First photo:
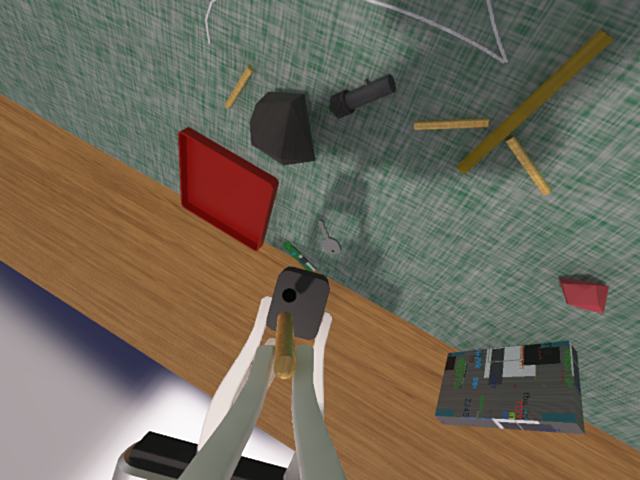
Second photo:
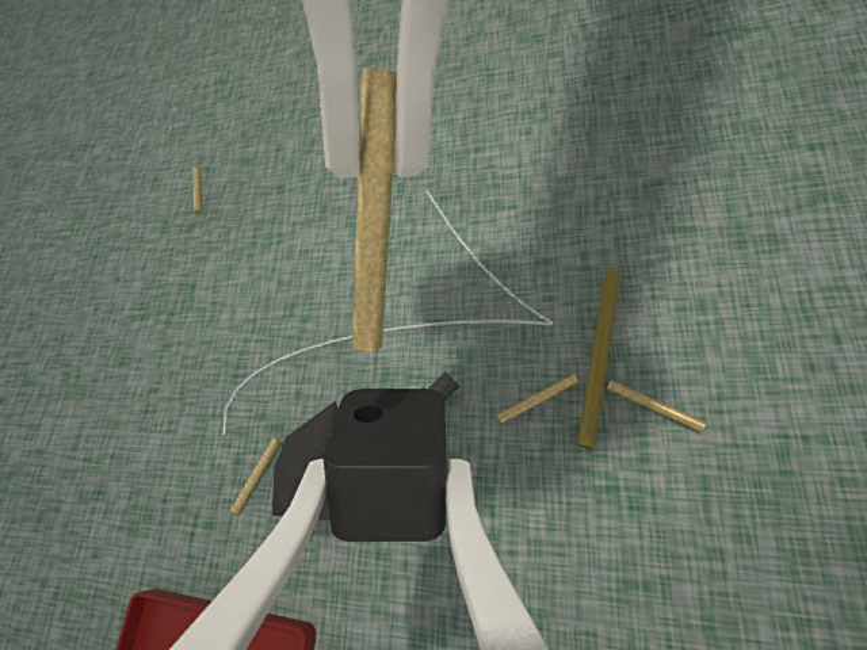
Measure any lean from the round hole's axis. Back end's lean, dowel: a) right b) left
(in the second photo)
a
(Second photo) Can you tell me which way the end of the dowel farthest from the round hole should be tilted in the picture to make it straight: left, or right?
Left
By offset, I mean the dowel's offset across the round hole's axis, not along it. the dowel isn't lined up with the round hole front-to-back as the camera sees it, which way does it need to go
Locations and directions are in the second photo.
back, away from the camera
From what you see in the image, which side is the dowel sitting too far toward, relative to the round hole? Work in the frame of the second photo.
The right
